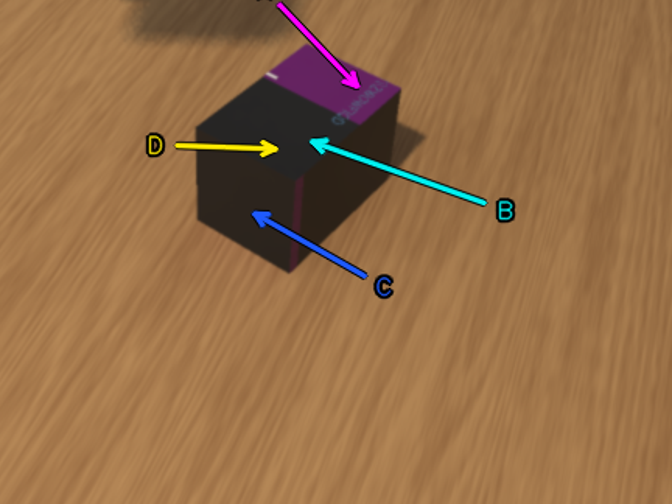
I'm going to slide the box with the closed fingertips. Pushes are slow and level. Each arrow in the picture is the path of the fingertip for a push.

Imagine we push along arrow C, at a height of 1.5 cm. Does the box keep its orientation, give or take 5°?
No.
